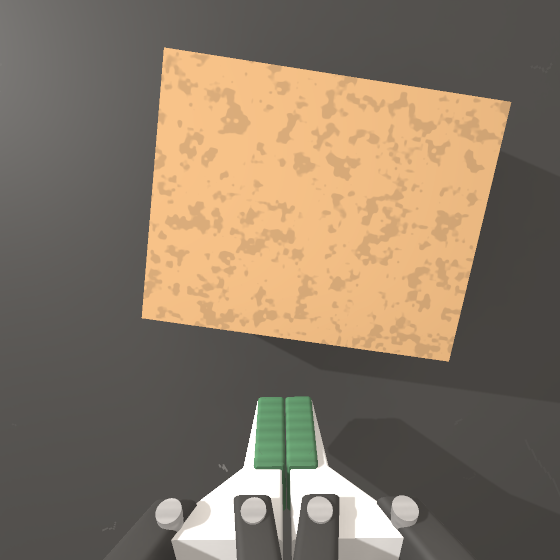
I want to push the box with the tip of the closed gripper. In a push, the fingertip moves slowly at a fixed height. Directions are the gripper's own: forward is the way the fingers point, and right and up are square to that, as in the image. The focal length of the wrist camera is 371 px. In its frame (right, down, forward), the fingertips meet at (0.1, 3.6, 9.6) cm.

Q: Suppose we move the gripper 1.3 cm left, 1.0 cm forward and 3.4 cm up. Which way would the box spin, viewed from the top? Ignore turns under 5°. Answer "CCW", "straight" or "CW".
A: CW

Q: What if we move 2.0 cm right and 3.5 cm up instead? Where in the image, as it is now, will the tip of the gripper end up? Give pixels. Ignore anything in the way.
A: (378, 302)
